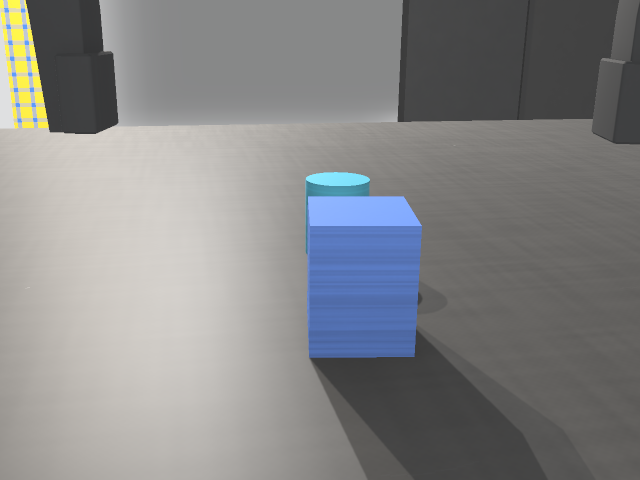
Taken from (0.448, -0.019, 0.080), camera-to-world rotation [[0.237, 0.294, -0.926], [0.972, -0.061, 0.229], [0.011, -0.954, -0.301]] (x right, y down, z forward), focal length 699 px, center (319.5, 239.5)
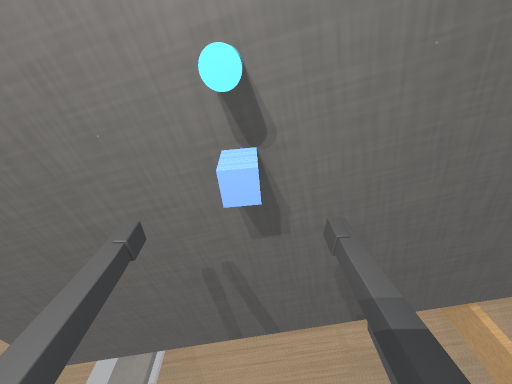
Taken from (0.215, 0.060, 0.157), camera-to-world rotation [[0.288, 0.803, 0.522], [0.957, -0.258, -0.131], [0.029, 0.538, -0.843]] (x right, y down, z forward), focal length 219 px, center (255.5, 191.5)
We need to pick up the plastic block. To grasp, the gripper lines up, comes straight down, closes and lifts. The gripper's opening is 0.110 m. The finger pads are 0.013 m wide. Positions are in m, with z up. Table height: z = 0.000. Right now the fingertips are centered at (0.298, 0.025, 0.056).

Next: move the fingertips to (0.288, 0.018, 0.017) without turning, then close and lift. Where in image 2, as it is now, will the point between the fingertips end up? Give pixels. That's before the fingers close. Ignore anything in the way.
(224, 184)

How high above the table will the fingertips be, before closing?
0.017 m

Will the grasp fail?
No.

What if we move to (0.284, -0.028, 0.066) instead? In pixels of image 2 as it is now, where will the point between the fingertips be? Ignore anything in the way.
(138, 243)

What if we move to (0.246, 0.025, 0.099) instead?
(173, 202)
